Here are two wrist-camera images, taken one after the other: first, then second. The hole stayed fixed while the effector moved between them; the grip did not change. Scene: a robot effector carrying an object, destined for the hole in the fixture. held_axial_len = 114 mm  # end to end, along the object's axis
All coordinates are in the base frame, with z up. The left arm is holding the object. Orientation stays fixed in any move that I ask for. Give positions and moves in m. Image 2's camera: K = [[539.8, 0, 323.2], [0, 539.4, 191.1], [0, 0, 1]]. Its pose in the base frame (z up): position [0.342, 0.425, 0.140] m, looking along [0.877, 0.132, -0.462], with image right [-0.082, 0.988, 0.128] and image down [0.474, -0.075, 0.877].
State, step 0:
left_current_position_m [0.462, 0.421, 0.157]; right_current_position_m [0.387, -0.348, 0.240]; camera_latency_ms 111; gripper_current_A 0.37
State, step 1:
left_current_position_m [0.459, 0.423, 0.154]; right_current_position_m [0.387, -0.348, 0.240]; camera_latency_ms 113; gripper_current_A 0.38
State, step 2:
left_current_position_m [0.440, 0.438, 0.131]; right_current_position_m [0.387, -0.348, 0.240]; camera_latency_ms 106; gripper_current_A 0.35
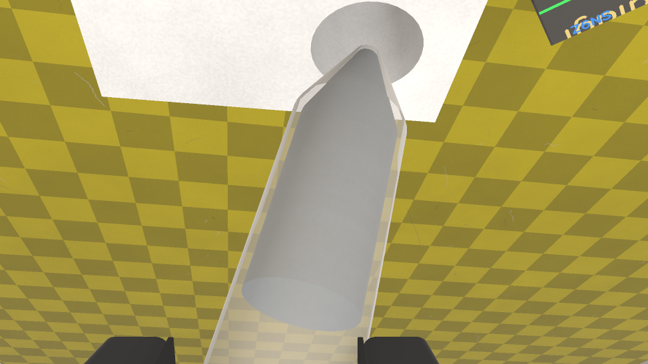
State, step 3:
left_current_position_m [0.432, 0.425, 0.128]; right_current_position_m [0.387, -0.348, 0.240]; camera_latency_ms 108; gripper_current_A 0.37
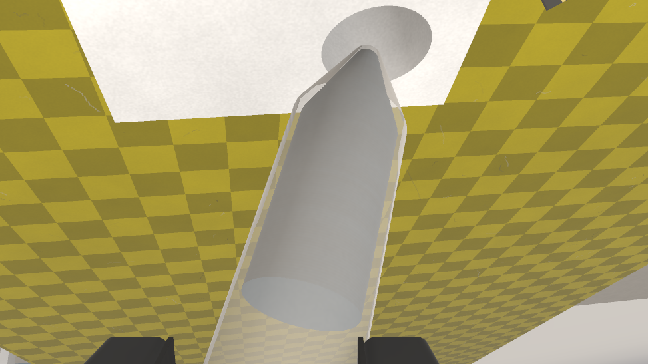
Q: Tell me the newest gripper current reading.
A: 0.37 A

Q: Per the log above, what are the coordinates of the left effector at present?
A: [0.432, 0.425, 0.128]

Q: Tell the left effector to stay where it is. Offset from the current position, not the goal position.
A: [0.000, 0.000, 0.000]
